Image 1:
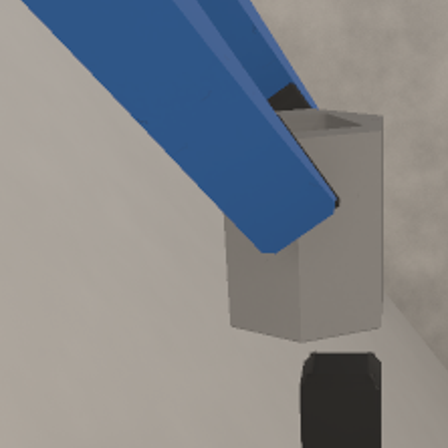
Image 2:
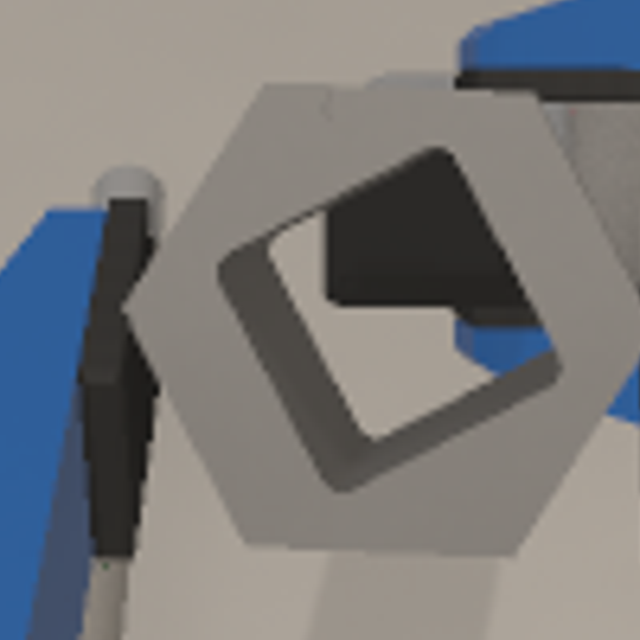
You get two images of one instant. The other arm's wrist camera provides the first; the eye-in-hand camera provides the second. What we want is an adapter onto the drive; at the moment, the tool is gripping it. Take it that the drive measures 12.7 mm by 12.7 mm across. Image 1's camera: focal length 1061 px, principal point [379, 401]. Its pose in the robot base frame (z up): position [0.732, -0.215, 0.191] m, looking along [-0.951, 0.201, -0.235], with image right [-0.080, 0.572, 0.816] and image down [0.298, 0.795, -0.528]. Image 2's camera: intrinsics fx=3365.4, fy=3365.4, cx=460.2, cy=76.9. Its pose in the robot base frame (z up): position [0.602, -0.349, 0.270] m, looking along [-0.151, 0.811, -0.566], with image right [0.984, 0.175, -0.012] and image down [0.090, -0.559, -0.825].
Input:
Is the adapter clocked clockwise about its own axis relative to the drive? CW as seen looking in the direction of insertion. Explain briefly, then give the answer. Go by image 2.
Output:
Across its leading end, its midline runs from [317, 101] to [515, 480]
Matched to the drive, that would run from [418, 77] to [413, 504]
So it's rolled about 28° counterclockwise
=> No
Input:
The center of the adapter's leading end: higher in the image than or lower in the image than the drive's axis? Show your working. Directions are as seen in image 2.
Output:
Leading end at [416, 290], drive at [427, 203]
Gap along the axis ≈ 8.2 mm
Pushed straight on, it lands at [422, 283]
Its miss has a component of 80.8 px toward the bottom of the picture
Scale that way ≈ 16.68 px/mm
Offset = 80.8 / 16.68 = 4.8 mm
=> Lower
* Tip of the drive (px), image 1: [341, 362]
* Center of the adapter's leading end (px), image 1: [309, 313]
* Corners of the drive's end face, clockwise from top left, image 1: [310, 350], [374, 350], [373, 375], [306, 375]
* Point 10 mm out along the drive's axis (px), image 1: [340, 303]
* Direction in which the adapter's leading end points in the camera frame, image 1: [0.00, 0.91, 0.41]
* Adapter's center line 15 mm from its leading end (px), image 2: [403, 304]
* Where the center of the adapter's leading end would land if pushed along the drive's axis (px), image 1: [310, 362]
